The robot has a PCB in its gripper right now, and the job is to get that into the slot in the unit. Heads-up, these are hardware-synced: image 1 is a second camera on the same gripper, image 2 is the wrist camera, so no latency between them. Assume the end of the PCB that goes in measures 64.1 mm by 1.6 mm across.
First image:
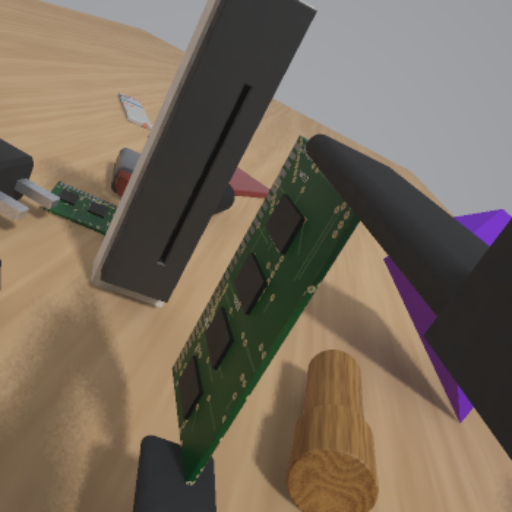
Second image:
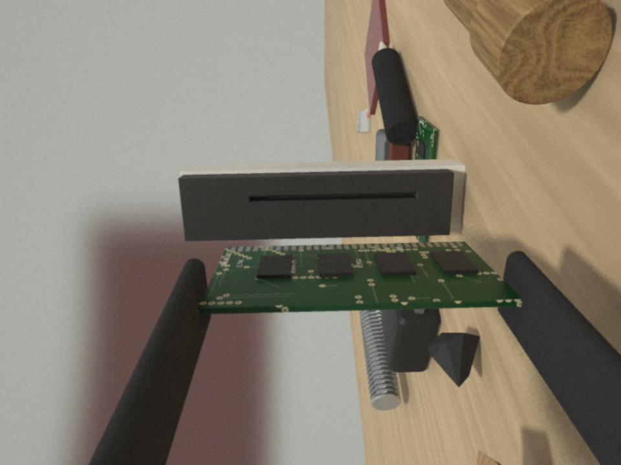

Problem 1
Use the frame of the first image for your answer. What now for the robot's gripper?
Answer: It's lined up and straight, so slide it straight in.
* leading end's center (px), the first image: [232, 263]
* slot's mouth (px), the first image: [201, 180]
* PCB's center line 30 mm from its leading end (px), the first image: [261, 340]
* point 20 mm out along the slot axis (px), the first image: [210, 203]
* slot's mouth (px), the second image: [333, 197]
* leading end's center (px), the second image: [345, 246]
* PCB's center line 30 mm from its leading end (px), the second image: [357, 295]
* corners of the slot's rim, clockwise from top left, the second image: [251, 197], [414, 193], [414, 198], [251, 201]
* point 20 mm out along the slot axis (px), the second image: [336, 211]
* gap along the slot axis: 57.1 mm
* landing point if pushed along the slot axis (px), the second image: [333, 197]
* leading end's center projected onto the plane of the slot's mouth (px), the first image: [201, 180]
